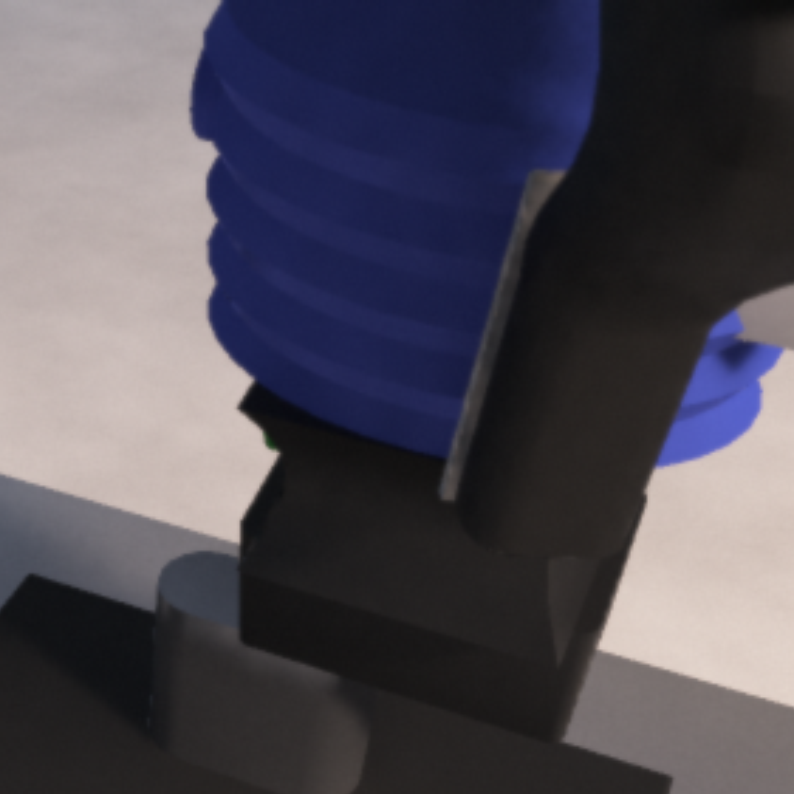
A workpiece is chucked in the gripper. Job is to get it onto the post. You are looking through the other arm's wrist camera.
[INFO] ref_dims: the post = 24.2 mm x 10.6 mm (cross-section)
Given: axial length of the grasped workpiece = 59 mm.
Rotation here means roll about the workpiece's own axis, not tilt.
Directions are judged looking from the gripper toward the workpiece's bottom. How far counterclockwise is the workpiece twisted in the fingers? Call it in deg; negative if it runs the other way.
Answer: -27
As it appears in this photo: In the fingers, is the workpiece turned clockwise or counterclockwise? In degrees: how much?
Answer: Clockwise, 27°
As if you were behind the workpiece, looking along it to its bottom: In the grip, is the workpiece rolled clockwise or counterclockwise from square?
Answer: Clockwise
